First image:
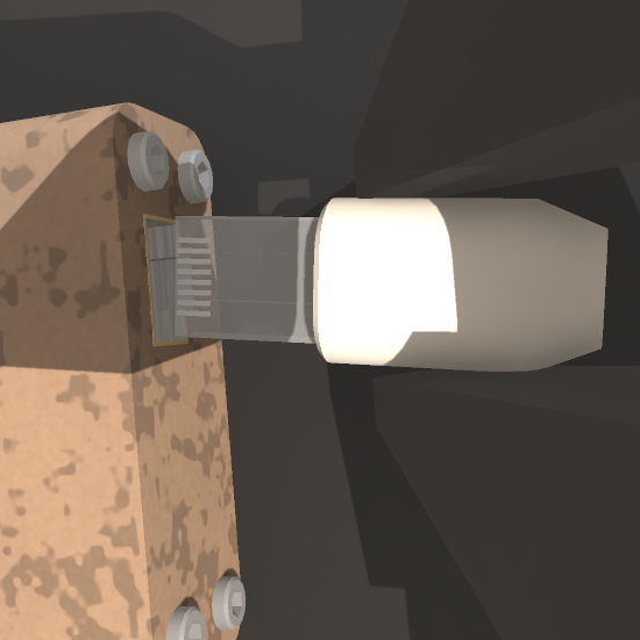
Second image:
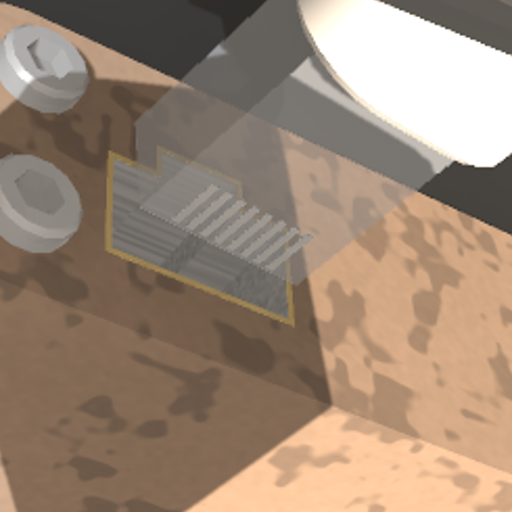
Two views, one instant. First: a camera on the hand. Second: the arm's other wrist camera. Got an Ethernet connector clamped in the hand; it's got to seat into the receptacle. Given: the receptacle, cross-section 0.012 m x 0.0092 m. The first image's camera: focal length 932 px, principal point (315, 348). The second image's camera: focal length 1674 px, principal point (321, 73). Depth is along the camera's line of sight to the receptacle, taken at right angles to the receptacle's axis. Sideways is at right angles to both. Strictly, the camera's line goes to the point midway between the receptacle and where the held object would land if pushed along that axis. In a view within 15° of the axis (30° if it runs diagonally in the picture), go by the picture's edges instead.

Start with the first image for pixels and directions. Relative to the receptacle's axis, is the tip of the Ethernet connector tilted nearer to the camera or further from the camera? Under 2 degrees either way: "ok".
ok
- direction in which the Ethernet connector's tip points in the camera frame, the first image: [-0.96, -0.05, 0.28]
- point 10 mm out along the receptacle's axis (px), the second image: (300, 134)
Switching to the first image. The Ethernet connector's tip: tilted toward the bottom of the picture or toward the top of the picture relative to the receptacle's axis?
up
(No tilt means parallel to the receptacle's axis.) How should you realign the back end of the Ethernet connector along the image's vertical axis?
Tilt it up
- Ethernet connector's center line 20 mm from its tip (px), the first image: (383, 282)
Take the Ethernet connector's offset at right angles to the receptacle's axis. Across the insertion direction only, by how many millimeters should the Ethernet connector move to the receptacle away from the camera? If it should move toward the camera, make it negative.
-1 mm
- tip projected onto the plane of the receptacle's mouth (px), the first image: (169, 277)
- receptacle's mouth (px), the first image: (166, 281)
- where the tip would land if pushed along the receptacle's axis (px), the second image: (195, 225)
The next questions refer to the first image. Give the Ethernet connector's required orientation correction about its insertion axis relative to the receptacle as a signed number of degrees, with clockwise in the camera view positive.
2°
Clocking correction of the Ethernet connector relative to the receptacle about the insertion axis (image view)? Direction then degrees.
CW 2 deg
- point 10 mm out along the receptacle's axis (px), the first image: (260, 272)
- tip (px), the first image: (187, 276)
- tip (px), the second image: (213, 206)
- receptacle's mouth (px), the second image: (201, 238)
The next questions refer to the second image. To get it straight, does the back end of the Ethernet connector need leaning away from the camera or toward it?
Toward the camera
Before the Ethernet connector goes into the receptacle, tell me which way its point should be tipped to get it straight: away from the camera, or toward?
Away
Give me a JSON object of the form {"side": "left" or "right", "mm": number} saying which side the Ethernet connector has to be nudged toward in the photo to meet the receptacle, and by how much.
{"side": "right", "mm": 1}
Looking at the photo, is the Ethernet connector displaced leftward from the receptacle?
Yes
